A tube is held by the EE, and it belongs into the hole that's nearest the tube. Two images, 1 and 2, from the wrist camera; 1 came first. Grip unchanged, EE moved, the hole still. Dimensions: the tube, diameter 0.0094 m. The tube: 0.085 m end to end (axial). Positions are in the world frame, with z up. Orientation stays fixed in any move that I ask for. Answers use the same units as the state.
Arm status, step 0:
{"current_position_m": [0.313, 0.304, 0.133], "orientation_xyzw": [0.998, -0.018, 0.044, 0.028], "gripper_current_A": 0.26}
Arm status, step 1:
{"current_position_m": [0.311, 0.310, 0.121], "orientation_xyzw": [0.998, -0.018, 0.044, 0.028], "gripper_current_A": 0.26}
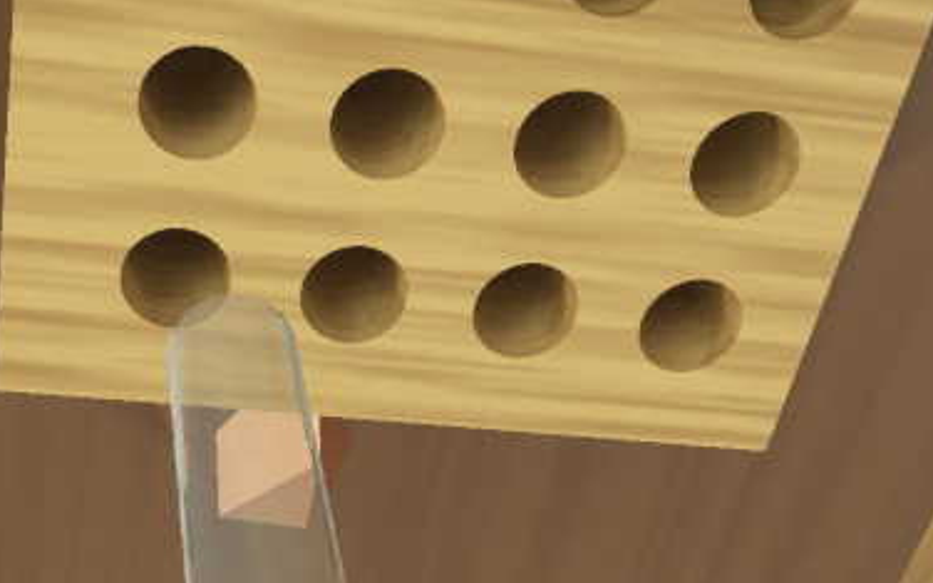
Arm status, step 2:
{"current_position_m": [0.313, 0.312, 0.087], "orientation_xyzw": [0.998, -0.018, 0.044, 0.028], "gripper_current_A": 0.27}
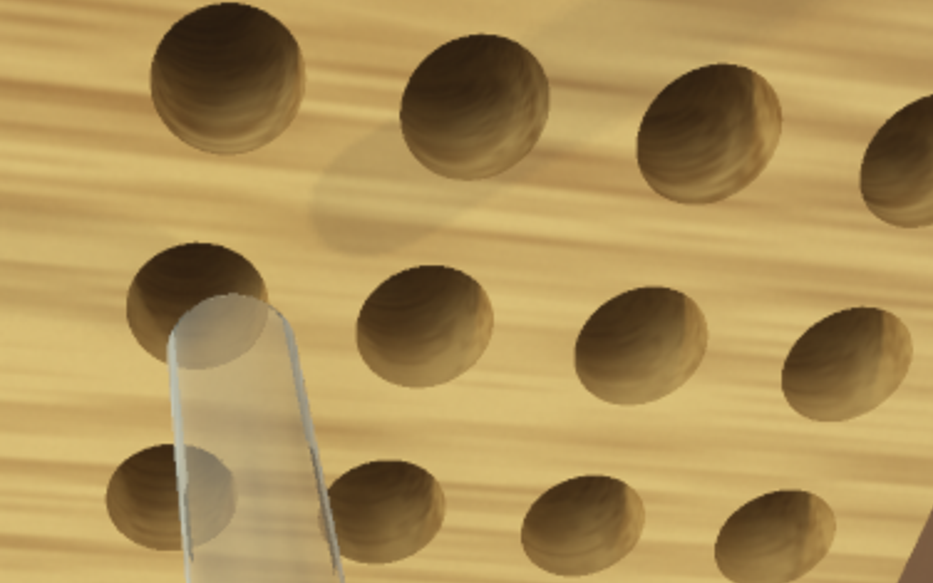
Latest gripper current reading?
0.27 A
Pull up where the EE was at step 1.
[0.311, 0.310, 0.121]
